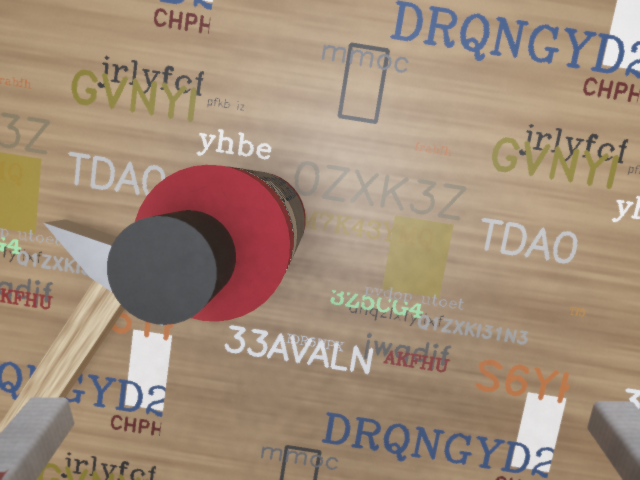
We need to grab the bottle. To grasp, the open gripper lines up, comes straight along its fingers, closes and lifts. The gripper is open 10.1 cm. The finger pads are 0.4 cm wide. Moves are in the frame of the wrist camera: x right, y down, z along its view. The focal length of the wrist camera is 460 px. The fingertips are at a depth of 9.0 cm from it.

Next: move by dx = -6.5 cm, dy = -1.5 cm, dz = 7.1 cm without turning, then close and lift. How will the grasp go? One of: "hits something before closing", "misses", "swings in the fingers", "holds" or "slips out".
slips out

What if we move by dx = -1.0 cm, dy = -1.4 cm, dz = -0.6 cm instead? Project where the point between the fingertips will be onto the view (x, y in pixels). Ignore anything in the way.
(275, 348)

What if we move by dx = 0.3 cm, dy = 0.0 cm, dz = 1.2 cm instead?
(341, 393)

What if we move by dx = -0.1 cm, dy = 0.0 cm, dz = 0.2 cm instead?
(320, 408)

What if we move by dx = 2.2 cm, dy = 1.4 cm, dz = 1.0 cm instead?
(427, 459)
